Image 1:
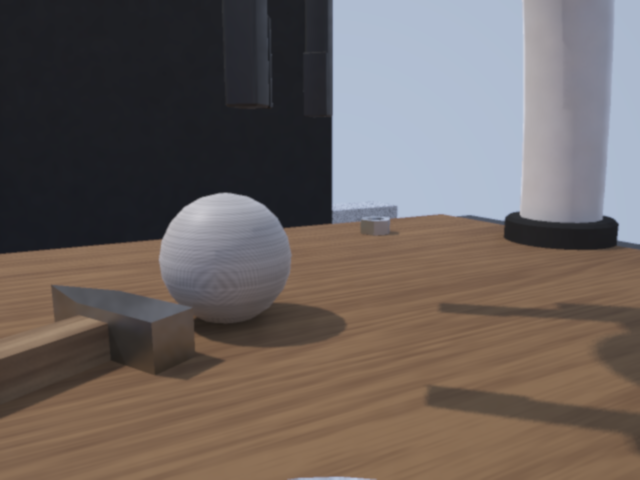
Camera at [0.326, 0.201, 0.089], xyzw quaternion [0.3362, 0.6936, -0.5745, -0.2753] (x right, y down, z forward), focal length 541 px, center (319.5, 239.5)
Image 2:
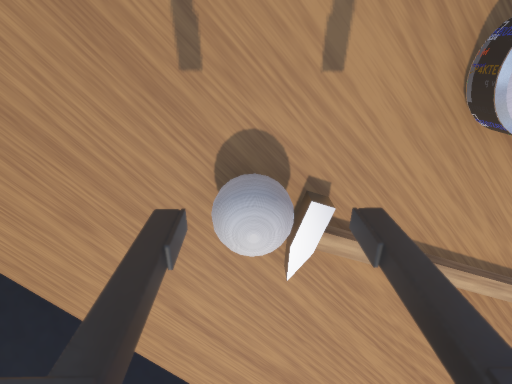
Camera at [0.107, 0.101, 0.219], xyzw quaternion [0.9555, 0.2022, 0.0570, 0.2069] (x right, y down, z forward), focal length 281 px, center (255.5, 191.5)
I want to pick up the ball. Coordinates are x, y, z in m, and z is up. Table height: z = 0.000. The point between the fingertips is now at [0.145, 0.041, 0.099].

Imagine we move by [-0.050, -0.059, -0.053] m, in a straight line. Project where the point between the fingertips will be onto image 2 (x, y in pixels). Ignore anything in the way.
[164, 222]

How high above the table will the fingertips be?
0.046 m

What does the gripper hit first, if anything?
The ball

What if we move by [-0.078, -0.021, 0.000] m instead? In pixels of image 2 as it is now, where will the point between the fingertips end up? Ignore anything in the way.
[98, 196]

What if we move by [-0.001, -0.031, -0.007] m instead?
[242, 256]

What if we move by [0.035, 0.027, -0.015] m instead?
[347, 185]

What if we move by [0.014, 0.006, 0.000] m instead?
[300, 217]

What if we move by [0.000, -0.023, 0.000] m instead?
[250, 253]

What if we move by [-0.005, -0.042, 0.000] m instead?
[227, 276]

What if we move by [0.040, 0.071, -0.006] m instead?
[417, 115]
